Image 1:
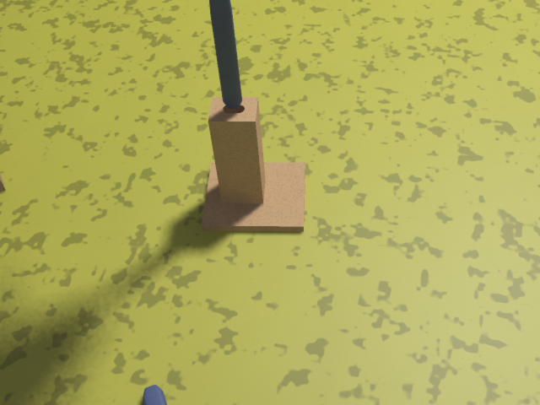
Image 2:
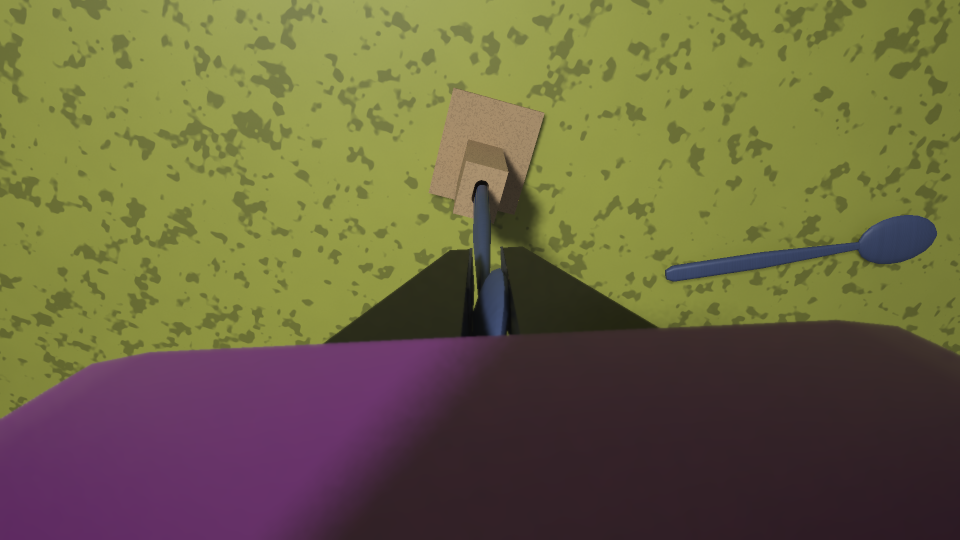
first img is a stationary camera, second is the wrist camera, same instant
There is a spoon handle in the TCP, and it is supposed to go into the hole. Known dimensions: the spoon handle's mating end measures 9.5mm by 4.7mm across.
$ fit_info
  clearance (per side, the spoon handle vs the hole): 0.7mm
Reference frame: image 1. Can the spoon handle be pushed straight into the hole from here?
Yes. It's lined up and straight, so slide it straight in.
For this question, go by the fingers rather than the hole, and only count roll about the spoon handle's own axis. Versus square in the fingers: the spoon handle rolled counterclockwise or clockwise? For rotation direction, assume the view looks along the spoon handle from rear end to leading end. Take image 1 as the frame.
Clockwise
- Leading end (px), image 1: (233, 106)
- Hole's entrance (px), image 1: (233, 109)
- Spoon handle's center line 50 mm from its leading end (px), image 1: (221, 17)
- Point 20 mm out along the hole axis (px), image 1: (229, 76)
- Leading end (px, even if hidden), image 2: (480, 193)
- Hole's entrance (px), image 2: (480, 193)
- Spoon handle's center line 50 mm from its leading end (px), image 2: (481, 229)
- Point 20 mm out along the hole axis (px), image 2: (480, 205)
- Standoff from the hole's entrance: 2 mm
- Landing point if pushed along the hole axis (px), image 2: (480, 192)
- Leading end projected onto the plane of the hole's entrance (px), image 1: (233, 109)
